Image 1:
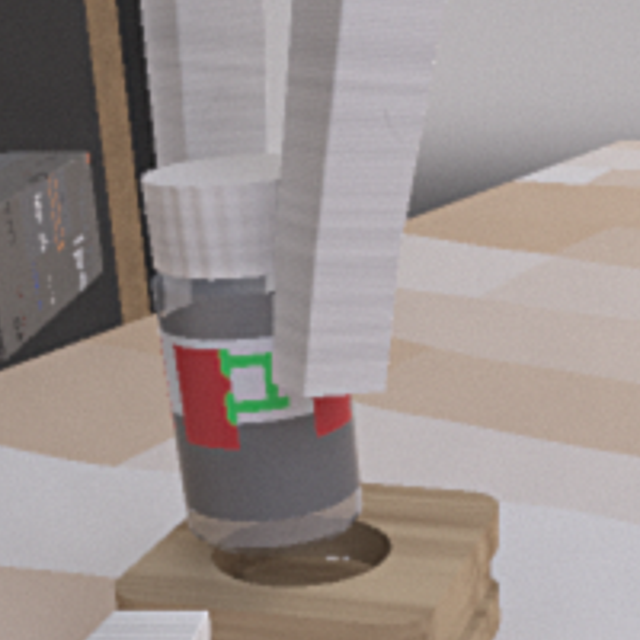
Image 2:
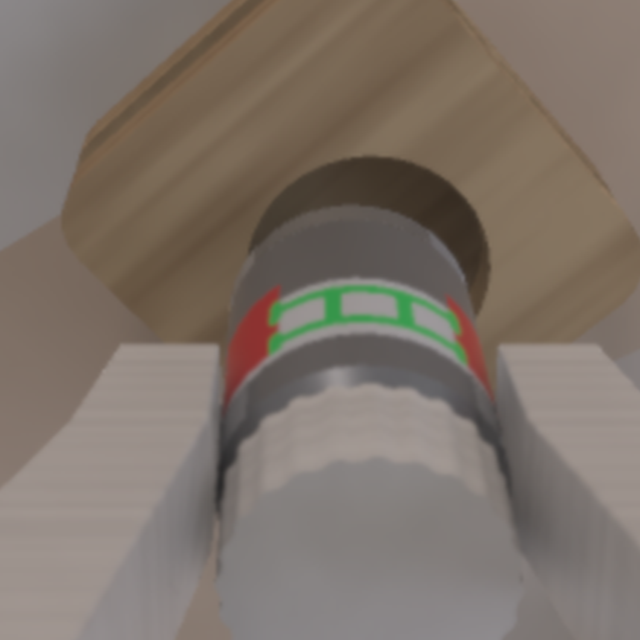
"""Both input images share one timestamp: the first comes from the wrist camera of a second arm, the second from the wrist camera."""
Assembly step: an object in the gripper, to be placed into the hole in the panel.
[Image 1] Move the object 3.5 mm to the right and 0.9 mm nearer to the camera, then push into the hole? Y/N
No. Tilt the object's tail end 2° to the right, pivoting on its leading end. Then make that move, and guide it straight in.
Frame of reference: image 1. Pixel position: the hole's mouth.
(301, 549)
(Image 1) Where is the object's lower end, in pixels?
(277, 525)
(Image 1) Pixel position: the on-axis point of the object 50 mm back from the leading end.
(236, 189)
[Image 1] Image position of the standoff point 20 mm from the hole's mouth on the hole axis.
(293, 424)
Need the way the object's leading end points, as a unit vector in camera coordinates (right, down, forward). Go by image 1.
[0.06, 0.89, 0.44]
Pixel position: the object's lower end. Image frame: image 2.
(349, 308)
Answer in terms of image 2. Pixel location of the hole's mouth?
(368, 272)
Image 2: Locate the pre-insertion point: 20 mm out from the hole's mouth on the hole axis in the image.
(381, 347)
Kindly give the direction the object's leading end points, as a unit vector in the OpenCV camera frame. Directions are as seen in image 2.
[0.00, -0.47, 0.88]
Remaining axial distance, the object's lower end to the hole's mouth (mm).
3.9 mm
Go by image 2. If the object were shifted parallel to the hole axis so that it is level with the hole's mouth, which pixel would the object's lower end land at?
(347, 295)
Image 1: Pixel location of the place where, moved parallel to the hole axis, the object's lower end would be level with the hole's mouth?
(278, 548)
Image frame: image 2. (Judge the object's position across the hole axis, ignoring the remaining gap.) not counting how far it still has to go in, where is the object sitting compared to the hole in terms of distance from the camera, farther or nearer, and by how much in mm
farther, 2.3 mm
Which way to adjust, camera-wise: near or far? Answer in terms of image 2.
Near.
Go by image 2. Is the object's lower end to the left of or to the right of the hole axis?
left
